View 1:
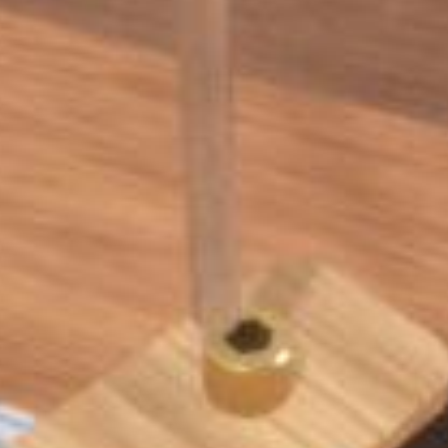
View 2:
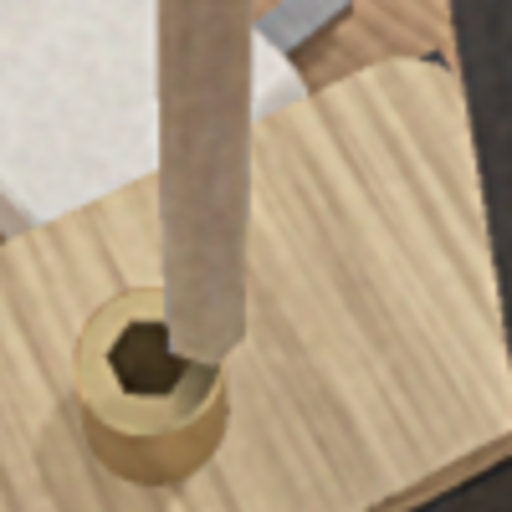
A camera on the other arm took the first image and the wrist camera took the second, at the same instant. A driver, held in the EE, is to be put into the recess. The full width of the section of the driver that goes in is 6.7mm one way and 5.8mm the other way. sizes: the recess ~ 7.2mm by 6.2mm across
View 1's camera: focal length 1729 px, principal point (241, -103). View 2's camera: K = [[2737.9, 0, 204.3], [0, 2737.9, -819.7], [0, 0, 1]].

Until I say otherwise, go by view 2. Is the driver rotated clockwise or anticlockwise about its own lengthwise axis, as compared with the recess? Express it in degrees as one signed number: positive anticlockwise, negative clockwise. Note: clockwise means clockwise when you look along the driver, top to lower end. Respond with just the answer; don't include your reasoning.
-15
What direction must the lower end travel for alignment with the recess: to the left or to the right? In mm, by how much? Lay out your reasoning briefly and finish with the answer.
Lower end at (204, 328), recess at (149, 357)
Gap along the axis ≈ 4.4 mm
Pushed straight in, it lands at (206, 354)
Its miss has a component of 57.4 px to the right
Scale that way ≈ 12.51 px/mm
Offset = 57.4 / 12.51 = 4.6 mm
=> left, 4.6 mm
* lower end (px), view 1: (216, 320)
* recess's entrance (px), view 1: (248, 336)
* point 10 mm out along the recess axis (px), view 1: (249, 280)
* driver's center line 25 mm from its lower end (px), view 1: (209, 174)
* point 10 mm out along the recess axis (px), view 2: (143, 295)
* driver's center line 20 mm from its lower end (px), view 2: (204, 198)
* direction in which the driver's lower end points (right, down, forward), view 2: [0.00, 0.76, 0.66]
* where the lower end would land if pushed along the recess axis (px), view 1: (216, 344)
